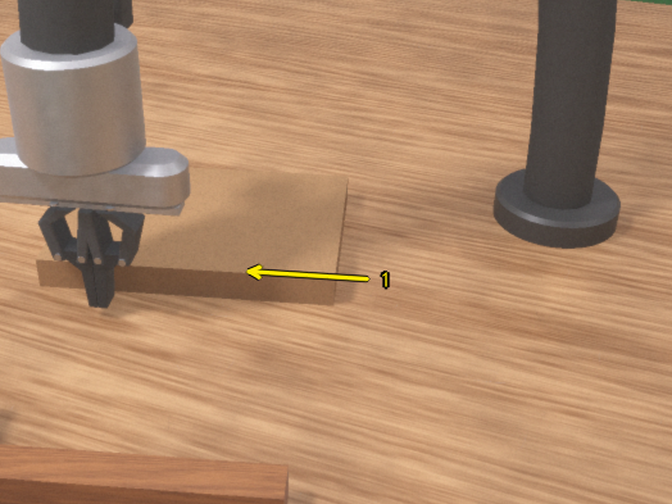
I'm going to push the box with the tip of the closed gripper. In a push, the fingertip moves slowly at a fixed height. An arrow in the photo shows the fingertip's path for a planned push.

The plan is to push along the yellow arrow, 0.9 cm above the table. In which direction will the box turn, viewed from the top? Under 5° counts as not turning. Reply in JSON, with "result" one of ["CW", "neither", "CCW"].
{"result": "CW"}

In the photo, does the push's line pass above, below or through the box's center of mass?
Below it

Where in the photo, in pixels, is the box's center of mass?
(204, 227)
